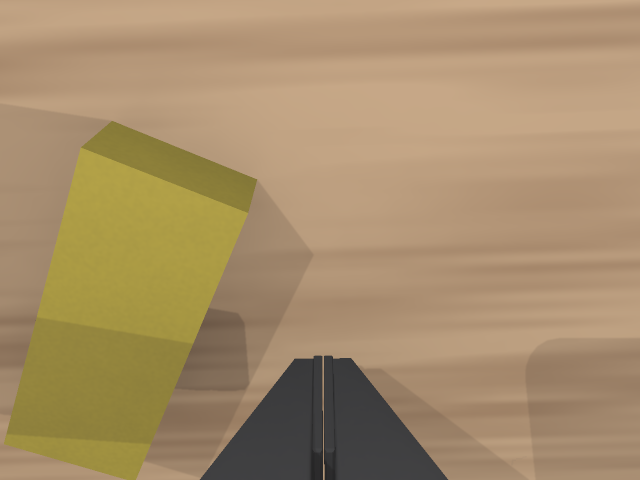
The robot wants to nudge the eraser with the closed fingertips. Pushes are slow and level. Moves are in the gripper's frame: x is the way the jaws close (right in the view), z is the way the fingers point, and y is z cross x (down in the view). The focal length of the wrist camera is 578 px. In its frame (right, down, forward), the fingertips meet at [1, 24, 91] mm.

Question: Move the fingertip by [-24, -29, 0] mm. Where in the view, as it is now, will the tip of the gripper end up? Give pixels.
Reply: [147, 227]

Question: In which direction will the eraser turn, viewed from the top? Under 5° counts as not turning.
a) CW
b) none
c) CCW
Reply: c

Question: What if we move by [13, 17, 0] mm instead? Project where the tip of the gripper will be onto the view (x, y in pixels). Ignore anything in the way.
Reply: [402, 471]
